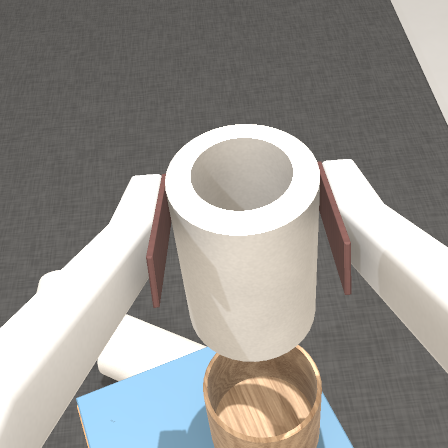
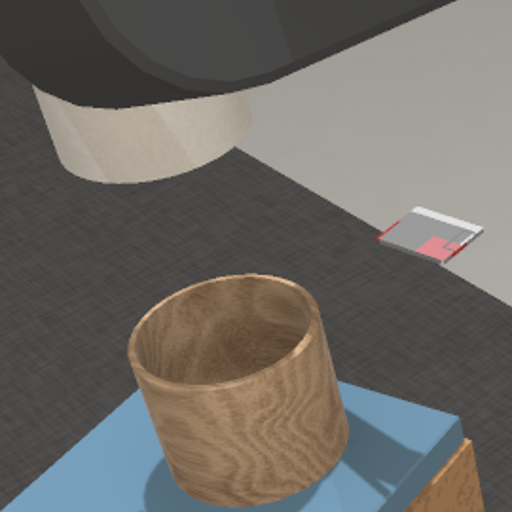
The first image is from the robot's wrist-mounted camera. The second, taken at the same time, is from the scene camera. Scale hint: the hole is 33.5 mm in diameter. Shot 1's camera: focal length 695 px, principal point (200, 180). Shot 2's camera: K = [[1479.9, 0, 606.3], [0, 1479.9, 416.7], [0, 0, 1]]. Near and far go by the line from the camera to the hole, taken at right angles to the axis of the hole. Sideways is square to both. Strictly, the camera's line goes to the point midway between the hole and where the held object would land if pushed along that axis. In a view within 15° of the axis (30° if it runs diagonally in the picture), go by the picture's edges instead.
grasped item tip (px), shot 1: (251, 305)
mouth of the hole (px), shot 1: (261, 384)
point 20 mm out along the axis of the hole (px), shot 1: (259, 350)
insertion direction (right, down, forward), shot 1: [0.10, 0.69, 0.71]
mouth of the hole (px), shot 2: (223, 328)
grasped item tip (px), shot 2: (155, 131)
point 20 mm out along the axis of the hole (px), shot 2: (196, 240)
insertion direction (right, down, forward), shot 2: [0.08, 0.76, 0.65]
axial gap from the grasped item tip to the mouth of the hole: 42.8 mm
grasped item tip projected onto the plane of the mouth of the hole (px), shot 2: (218, 331)
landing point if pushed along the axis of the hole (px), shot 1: (258, 384)
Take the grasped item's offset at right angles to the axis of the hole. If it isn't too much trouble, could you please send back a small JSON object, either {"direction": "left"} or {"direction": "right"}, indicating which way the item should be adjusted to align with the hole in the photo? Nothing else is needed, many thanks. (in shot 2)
{"direction": "right"}
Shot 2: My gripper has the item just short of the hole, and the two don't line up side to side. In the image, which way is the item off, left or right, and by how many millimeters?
Left, 1.0 mm
